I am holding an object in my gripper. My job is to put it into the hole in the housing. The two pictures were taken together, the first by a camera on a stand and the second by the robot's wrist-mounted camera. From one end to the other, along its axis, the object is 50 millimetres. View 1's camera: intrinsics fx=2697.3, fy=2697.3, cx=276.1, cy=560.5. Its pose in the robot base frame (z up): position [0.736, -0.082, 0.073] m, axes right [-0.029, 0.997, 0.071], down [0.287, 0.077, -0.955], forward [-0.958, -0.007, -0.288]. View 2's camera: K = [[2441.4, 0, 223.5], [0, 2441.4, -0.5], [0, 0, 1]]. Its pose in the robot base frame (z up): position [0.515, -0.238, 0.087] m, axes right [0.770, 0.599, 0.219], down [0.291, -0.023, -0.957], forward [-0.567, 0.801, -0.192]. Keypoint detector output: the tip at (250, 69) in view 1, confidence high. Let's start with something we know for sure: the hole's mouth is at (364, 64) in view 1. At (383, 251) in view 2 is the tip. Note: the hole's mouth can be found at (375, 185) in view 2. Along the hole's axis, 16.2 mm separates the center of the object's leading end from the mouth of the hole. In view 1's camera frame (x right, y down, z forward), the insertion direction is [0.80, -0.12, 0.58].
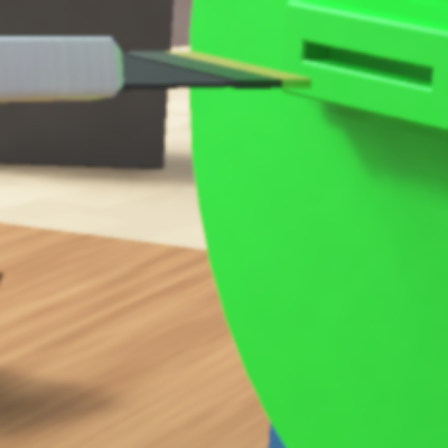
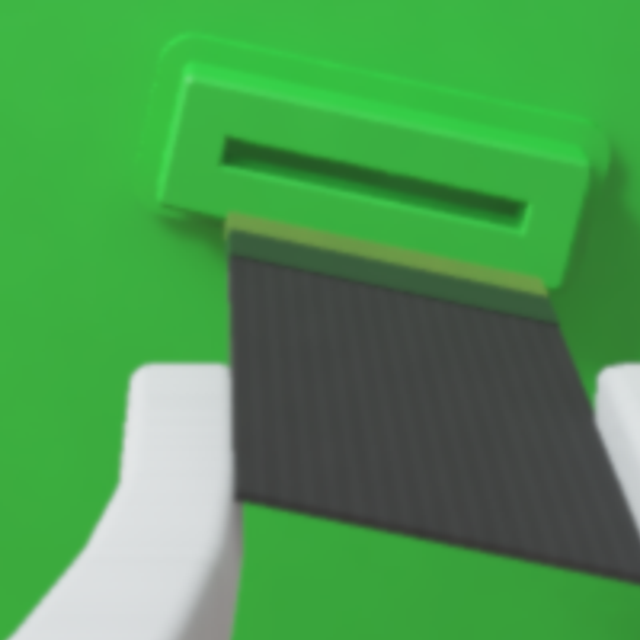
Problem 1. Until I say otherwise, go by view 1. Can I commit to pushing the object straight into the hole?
Yes. It's lined up and straight, so guide it straight in.
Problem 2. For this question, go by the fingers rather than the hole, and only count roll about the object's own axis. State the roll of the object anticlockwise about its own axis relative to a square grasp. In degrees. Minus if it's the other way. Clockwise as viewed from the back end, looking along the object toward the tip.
-13
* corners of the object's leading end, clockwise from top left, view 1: (192, 51), (312, 78), (311, 88), (191, 60)
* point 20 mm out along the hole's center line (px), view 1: (224, 66)
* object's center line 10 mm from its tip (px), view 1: (177, 70)
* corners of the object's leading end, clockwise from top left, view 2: (228, 211), (540, 278), (537, 291), (225, 224)
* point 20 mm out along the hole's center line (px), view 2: (392, 263)
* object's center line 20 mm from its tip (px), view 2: (405, 346)
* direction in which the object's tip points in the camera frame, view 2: [-0.01, -0.20, 0.98]
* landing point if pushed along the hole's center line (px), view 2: (370, 190)
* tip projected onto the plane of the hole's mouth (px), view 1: (363, 68)
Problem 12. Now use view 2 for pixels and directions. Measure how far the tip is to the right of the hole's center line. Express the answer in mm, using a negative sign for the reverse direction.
0
